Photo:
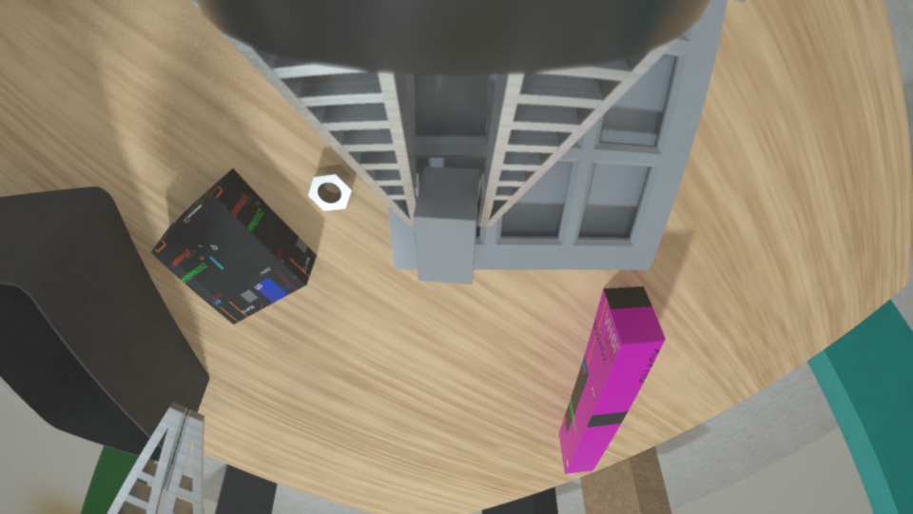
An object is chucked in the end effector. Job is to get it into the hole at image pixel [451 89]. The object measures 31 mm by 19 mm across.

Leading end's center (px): (451, 201)
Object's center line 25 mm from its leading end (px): (445, 251)
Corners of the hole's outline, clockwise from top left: (411, 35), (491, 36), (486, 139), (415, 139)
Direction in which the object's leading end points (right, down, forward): [0.08, -0.74, 0.66]
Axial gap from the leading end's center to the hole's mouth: 0.4 cm
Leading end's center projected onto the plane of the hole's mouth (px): (451, 195)
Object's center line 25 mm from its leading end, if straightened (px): (452, 244)
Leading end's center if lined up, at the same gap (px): (451, 93)
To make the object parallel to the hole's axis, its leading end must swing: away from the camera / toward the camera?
Away
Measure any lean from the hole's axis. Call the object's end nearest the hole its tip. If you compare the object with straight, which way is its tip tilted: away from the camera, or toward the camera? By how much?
Toward the camera, 7.6 degrees
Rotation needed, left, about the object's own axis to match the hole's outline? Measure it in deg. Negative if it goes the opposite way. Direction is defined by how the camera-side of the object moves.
0.0
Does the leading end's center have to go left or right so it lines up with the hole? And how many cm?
0.0 cm
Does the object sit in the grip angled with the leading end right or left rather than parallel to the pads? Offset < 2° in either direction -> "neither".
Right
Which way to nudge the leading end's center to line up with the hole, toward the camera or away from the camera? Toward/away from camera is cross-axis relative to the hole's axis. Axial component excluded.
Toward
